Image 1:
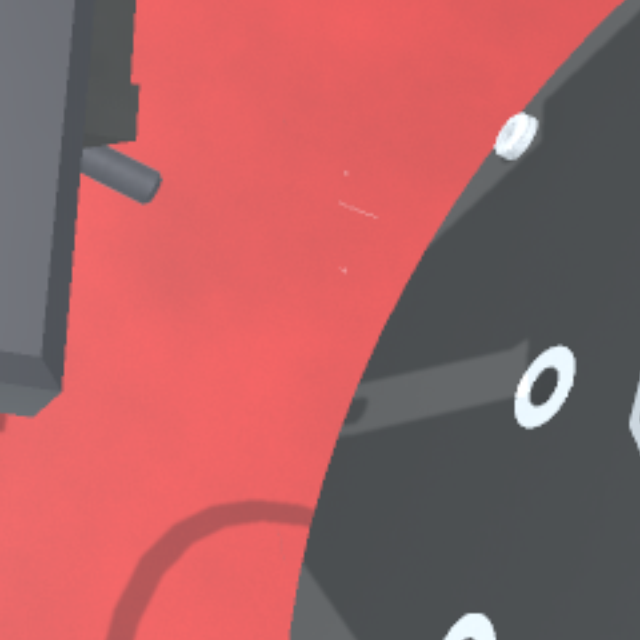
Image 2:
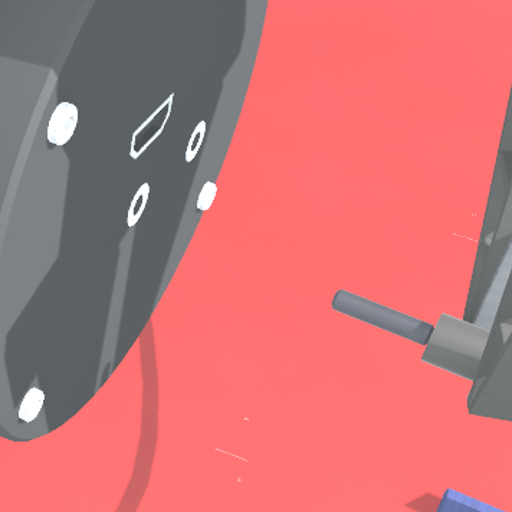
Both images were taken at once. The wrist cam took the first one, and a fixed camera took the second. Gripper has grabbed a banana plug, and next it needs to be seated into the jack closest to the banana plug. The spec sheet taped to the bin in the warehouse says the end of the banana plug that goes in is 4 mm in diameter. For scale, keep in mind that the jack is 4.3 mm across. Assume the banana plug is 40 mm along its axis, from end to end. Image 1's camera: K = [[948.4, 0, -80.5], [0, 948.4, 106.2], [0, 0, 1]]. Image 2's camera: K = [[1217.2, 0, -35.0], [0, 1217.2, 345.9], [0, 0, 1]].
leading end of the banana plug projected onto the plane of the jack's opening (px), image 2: (133, 218)
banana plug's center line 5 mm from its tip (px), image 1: (114, 169)
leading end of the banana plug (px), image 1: (156, 191)
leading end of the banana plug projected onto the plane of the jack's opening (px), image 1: (529, 381)
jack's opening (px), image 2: (138, 204)
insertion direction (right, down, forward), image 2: [-0.84, -0.39, 0.37]
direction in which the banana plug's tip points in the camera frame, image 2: [-0.85, -0.39, 0.36]
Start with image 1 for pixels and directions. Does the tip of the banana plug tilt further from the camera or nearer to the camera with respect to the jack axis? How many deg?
0°
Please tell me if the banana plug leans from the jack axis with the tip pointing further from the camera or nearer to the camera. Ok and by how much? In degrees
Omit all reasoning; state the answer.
0°
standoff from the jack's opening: 40.8 mm
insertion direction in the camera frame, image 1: [0.87, 0.45, -0.19]
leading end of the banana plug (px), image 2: (334, 298)
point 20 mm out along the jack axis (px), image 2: (233, 242)
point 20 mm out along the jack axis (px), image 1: (347, 286)
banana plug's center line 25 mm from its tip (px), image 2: (471, 352)
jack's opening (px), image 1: (544, 386)
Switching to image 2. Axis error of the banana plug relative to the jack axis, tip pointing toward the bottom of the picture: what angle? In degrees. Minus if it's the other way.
0
